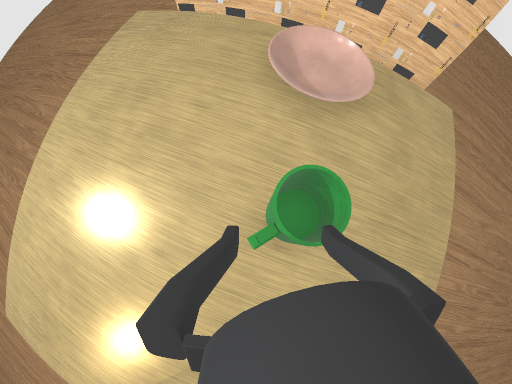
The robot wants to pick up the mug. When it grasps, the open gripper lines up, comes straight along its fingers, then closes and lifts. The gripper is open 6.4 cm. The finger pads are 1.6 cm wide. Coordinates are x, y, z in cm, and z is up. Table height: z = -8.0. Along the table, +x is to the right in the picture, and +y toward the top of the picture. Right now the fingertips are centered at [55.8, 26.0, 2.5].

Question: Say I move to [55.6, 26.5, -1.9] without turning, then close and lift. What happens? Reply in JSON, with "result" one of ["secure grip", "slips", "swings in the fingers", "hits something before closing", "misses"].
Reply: {"result": "hits something before closing"}

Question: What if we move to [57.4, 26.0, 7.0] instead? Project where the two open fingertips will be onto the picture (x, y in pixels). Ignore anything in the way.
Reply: [263, 234] and [367, 232]

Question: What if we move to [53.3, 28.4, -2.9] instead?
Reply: [218, 211] and [281, 212]

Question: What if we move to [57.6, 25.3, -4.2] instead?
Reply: [259, 241] and [318, 241]

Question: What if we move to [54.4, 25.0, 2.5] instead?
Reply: [220, 248] and [304, 248]
